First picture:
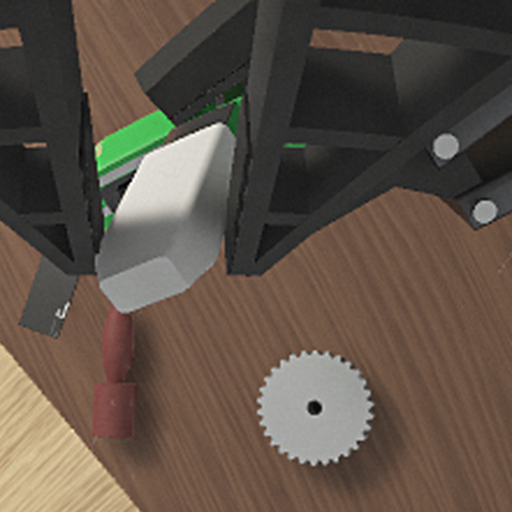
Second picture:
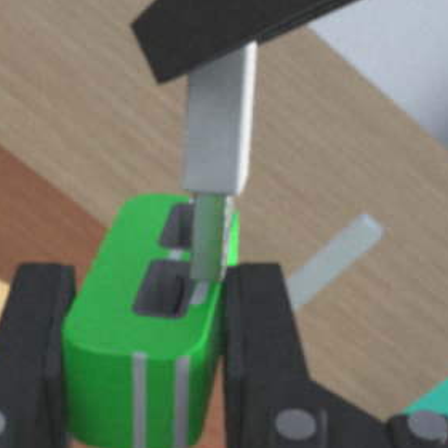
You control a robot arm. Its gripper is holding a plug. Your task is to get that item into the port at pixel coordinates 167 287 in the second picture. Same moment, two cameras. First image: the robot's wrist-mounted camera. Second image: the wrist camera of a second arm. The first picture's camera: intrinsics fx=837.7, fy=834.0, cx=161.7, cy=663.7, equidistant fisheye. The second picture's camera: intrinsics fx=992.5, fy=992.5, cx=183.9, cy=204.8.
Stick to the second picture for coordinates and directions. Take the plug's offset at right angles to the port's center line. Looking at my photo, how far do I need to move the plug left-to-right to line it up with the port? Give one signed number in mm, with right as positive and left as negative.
-5.8 mm

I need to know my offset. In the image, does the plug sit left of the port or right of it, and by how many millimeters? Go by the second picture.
Right of it, 5.8 mm

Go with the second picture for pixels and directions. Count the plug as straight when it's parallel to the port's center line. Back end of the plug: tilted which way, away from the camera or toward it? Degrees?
Away from the camera, 14°

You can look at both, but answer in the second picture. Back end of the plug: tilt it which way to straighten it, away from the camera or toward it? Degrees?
Toward the camera, 14°

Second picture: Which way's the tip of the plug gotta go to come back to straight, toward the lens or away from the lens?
Away

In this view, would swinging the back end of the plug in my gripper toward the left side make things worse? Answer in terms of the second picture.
No

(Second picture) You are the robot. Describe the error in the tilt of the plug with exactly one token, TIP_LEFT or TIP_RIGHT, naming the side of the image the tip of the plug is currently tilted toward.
TIP_LEFT

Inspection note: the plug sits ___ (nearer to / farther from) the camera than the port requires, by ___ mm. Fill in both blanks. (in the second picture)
Farther from, 2.6 mm

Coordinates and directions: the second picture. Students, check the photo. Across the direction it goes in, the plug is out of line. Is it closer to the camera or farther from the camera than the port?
Farther

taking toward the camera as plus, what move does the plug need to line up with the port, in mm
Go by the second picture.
+2.6 mm
